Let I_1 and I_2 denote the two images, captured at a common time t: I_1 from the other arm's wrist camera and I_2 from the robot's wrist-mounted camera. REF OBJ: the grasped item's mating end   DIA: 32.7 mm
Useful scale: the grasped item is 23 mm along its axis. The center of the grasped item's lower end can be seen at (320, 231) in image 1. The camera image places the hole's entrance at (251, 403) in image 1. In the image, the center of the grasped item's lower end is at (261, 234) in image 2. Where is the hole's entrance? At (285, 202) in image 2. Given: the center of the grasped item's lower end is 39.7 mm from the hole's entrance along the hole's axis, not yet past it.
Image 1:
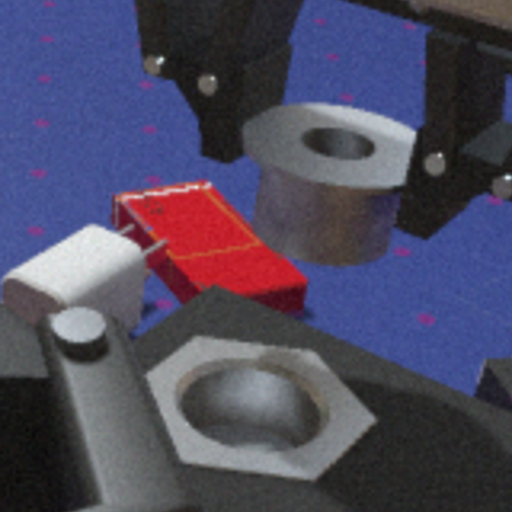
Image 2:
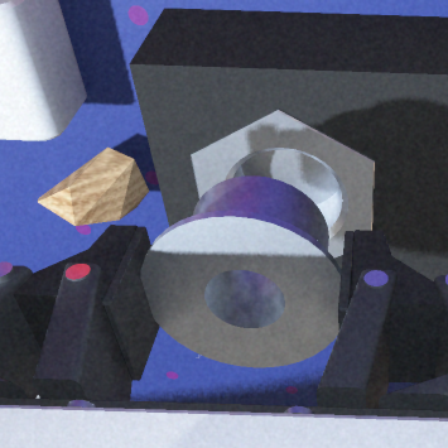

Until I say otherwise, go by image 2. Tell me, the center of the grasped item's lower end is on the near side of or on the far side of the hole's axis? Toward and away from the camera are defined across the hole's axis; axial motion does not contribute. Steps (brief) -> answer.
Image 2: leading end at (261, 234), hole at (285, 202)
Image 1: leading end at (320, 231), hole at (251, 403)
Let g be the gap along the axis, d the offset away from image 2's camera, and s the offset to the right in image 2
s ≈ -4.7 mm
In image 2 it looks 8.6 mm out along the axis: 0.61 g + 0.79 d + 0.01 s = 8.6
In image 1 it looks 42.8 mm out along the axis: 0.81 g - 0.45 d - 0.38 s = 42.8
Solving: g = 39.7 mm, d = -19.7 mm
Answer: Near side
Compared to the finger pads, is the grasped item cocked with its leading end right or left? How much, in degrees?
0°
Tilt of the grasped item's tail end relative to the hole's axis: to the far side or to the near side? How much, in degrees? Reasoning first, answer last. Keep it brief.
Leading end at (261, 234)
20 mm back along its center line: (247, 290)
If it were straight, that would be at (247, 293)
The difference has a component of 2.0 px to the near side
At about 3.19 px/mm, that's 2.0 / 3.19 = 0.6 mm
Its tail end leans asin(0.6 / 20) = 2° that way, so its leading end points to the far side
Answer: 2° to the near side
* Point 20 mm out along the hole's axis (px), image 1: (263, 335)
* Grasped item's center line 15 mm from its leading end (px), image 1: (332, 174)
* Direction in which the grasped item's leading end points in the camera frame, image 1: [-0.08, 0.82, 0.56]
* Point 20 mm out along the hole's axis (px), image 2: (277, 245)
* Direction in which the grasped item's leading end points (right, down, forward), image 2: [0.04, -0.69, 0.72]
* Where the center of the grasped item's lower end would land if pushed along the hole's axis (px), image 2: (281, 144)
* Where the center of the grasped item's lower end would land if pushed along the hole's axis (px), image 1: (294, 367)
